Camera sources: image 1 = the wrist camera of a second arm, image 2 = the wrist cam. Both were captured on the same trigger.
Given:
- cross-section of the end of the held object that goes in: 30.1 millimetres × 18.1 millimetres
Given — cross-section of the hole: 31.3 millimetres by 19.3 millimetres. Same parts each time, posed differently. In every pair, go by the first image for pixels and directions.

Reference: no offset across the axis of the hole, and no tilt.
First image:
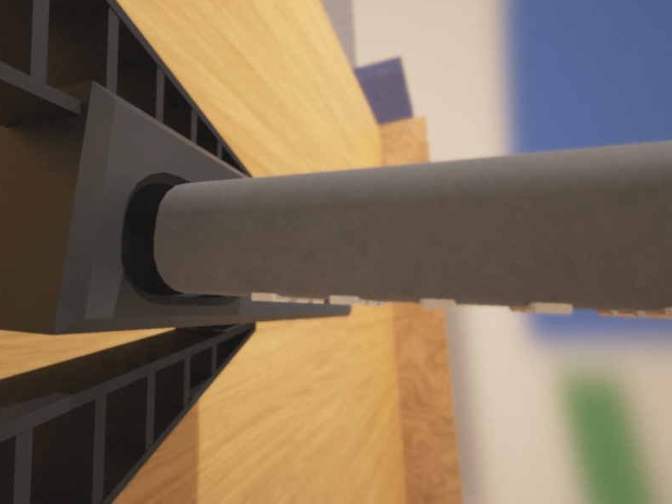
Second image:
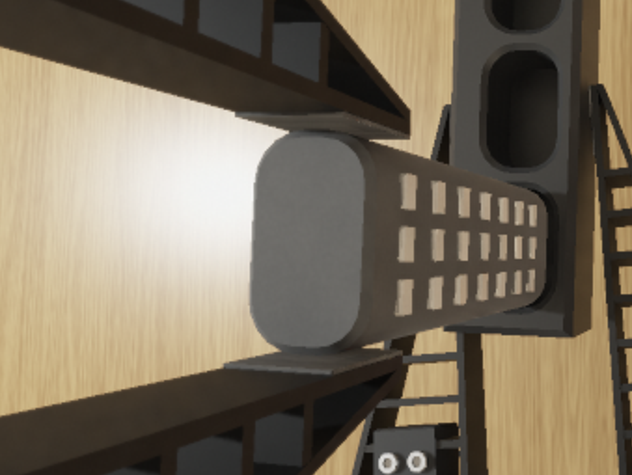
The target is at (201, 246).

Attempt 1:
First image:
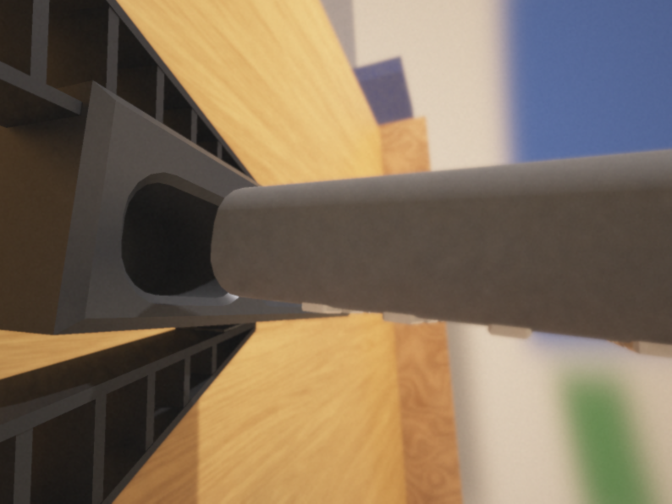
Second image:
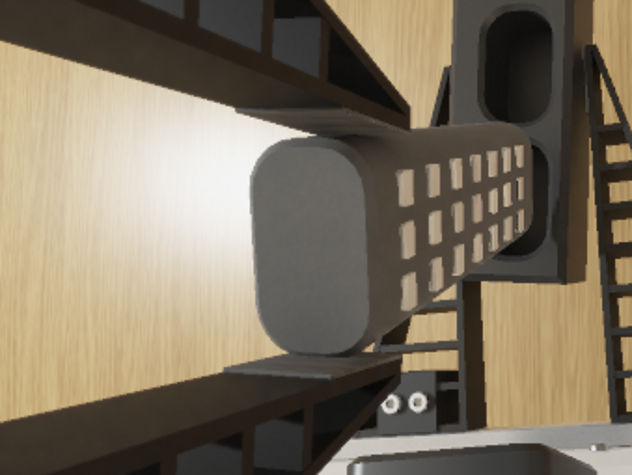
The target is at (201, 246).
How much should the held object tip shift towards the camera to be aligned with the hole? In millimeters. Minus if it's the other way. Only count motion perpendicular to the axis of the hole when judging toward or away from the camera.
3.3

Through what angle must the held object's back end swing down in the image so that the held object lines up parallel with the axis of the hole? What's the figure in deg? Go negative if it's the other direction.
-2

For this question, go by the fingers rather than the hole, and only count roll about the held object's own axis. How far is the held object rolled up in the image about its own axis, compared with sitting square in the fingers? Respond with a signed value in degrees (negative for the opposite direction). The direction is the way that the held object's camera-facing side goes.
0
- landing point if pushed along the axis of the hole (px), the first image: (212, 250)
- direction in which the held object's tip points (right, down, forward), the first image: [-0.86, -0.02, 0.51]

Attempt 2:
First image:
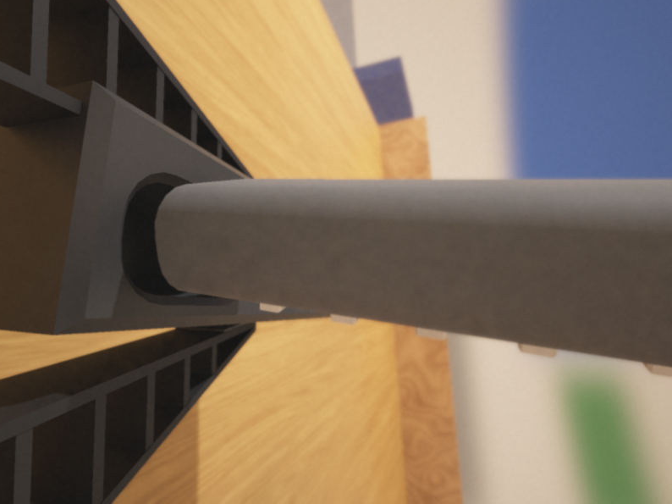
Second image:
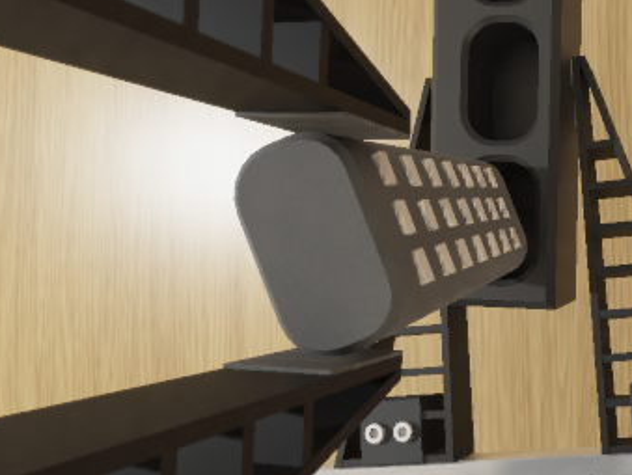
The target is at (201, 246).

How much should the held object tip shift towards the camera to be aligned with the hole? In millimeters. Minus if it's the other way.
0.7

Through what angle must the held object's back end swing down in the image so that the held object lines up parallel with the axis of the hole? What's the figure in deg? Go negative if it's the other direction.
-5

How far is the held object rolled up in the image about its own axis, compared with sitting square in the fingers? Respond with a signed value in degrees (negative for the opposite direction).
-23
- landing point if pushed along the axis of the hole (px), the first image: (203, 230)
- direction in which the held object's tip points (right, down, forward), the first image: [-0.92, -0.08, 0.38]

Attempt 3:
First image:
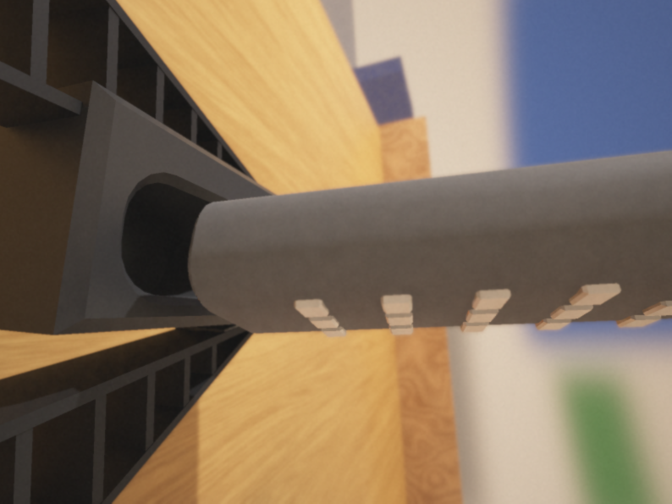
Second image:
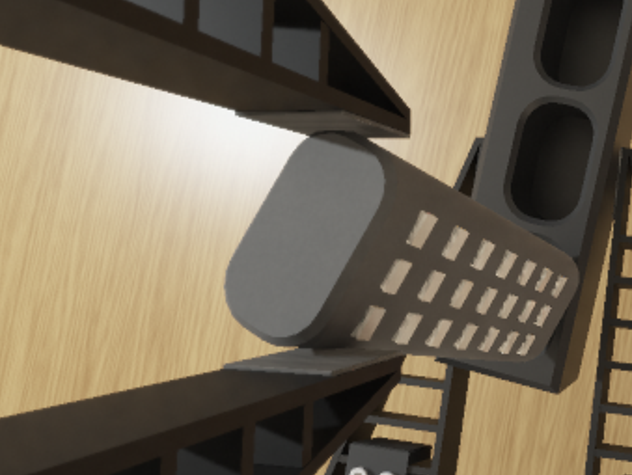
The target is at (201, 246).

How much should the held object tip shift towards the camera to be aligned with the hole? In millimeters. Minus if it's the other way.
-0.6

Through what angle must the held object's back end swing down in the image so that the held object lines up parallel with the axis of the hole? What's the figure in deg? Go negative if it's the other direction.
4

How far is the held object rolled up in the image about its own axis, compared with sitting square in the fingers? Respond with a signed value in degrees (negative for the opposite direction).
26
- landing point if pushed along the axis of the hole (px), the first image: (198, 273)
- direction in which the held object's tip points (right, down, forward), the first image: [-0.98, 0.08, 0.19]

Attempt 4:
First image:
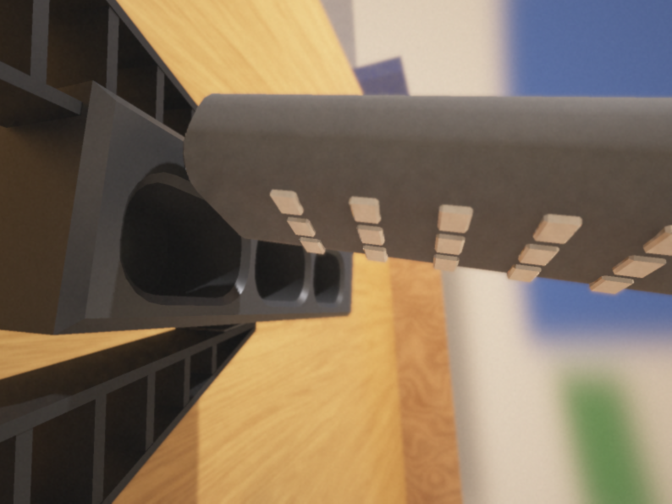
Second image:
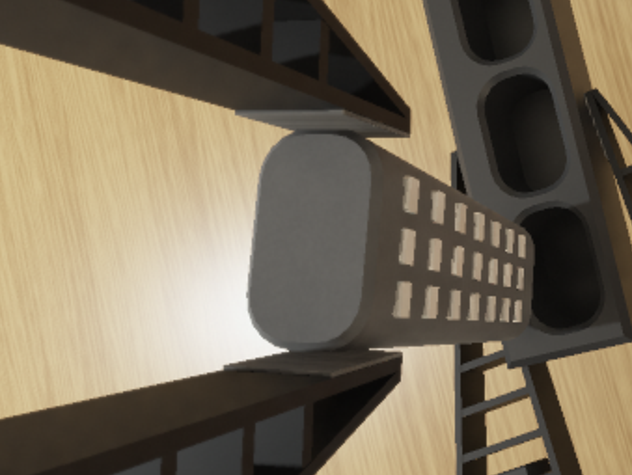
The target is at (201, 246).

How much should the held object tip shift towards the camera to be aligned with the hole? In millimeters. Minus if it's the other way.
4.0

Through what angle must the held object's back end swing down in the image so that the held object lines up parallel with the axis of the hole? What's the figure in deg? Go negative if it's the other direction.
-8

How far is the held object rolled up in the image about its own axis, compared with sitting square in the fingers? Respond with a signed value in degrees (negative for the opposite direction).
0
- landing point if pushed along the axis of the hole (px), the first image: (207, 176)
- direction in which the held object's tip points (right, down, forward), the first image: [-0.95, -0.13, 0.27]
